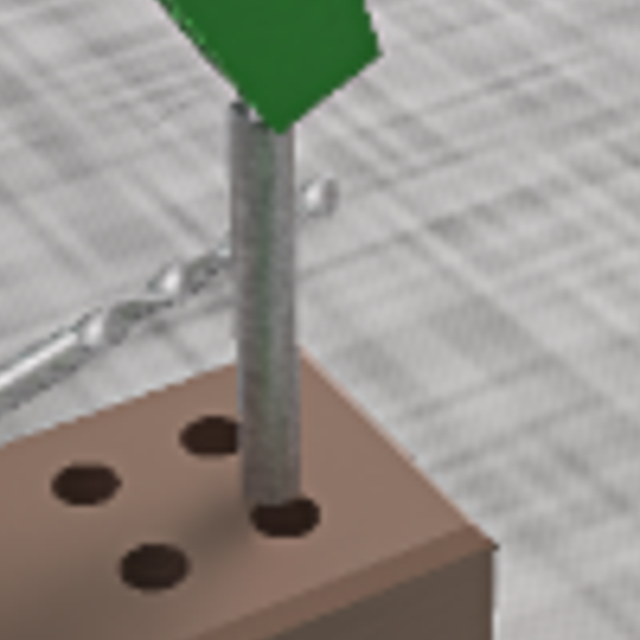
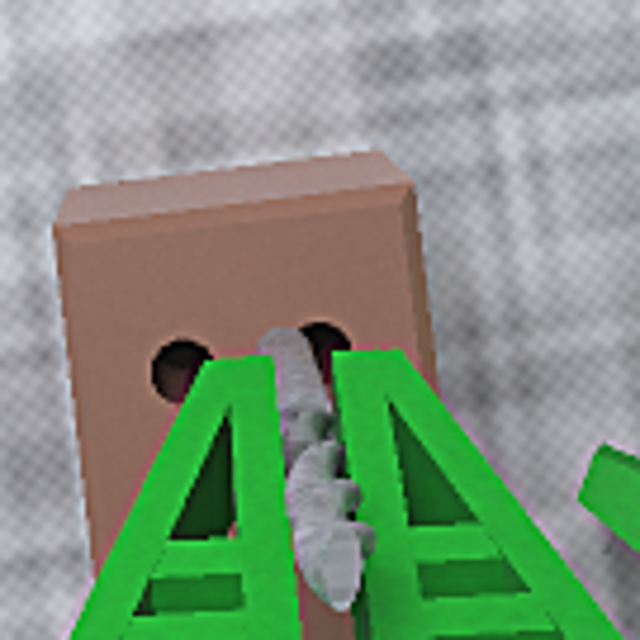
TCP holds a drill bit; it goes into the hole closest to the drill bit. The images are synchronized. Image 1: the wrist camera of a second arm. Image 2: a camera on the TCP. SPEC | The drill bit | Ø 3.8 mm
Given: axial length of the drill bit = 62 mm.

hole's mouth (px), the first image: [285, 515]
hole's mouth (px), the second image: [319, 354]
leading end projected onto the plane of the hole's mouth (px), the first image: [271, 492]
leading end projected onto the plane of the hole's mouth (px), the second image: [282, 353]
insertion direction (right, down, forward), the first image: [-0.01, 0.75, 0.67]
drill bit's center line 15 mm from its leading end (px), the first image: [265, 295]
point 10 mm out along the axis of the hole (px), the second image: [328, 378]
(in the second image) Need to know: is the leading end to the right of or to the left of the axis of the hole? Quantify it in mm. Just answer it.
3 mm left
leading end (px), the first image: [271, 490]
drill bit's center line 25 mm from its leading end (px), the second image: [301, 419]
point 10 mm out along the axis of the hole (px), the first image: [282, 388]
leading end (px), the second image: [282, 353]
